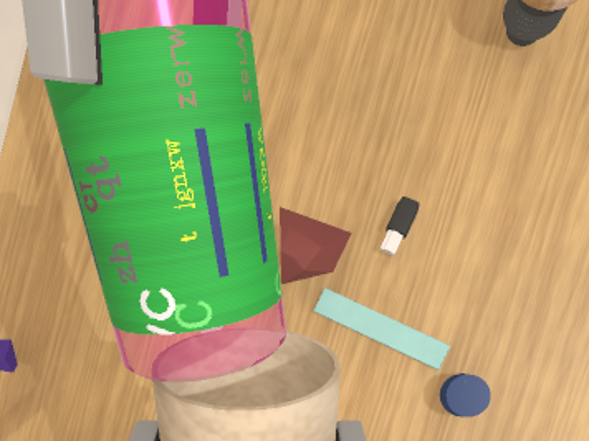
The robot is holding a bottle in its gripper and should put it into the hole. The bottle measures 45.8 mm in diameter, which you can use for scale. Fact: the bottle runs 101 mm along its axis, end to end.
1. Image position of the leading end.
(206, 349)

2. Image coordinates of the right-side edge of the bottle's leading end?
(279, 338)

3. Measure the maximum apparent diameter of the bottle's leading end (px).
150 px

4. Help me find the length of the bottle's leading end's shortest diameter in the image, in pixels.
53 px

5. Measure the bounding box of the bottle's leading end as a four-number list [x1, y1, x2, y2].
[132, 323, 279, 381]

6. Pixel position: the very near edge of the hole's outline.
(252, 406)

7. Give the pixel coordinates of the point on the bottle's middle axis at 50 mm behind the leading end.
(168, 154)

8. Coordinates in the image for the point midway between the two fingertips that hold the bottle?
(154, 88)

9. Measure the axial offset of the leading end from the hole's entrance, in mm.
4.5 mm

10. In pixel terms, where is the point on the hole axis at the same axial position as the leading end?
(246, 348)

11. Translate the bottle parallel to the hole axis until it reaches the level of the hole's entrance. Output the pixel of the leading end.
(207, 363)

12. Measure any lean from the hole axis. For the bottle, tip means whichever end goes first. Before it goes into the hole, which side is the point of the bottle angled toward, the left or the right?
It's angled toward the right.

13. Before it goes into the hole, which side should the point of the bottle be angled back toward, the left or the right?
It should be angled back toward the left.

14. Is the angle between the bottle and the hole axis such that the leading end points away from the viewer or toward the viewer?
toward

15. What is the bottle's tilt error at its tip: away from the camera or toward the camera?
The tip is off by 3° toward the camera.
